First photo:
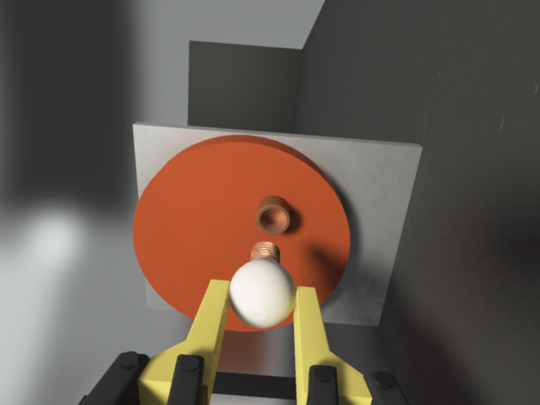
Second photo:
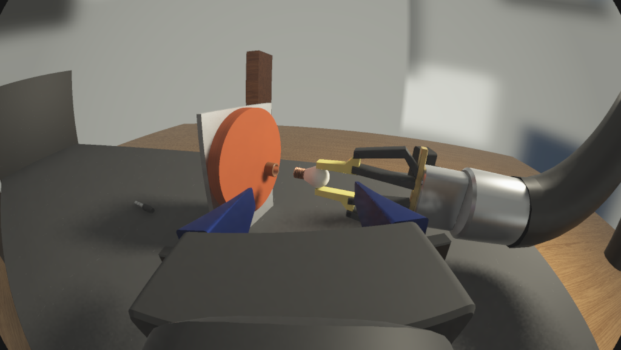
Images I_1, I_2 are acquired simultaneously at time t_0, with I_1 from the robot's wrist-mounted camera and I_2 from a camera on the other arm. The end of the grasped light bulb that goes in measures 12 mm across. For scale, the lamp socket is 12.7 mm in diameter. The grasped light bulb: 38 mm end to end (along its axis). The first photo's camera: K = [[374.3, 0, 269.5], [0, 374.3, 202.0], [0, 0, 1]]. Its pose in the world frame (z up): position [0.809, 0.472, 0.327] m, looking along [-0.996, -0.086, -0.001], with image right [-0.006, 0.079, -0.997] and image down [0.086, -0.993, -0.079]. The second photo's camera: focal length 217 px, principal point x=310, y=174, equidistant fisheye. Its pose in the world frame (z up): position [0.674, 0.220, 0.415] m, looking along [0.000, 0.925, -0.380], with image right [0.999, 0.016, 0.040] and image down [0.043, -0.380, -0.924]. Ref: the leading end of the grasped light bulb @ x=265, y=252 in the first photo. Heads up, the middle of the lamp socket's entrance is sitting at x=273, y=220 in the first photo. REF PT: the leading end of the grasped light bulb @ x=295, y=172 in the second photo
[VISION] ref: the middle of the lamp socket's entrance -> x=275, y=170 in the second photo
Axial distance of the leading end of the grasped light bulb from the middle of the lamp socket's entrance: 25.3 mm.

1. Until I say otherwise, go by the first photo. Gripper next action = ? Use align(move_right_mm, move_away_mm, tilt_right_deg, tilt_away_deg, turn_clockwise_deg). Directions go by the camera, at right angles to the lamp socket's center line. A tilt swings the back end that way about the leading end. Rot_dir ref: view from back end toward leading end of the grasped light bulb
align(2.3, -2.1, 0, 0, 0)

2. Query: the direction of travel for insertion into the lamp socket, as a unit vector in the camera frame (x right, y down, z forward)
[0.03, -0.41, 0.91]

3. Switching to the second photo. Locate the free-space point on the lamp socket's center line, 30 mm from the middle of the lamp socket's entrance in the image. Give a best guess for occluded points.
x=300, y=174

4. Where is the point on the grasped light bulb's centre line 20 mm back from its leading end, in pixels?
x=312, y=175

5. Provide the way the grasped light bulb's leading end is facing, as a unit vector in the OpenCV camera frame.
[-0.94, -0.17, 0.31]

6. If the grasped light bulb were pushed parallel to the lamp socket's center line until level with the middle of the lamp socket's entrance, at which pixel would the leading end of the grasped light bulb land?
x=274, y=168

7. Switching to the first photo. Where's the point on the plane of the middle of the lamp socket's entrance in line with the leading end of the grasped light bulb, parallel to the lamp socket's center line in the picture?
x=268, y=224

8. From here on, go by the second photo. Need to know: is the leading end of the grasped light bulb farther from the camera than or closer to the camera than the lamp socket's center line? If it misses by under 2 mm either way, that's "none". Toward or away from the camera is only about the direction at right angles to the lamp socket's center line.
closer

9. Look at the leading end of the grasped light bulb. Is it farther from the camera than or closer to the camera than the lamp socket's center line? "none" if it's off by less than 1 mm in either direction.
closer
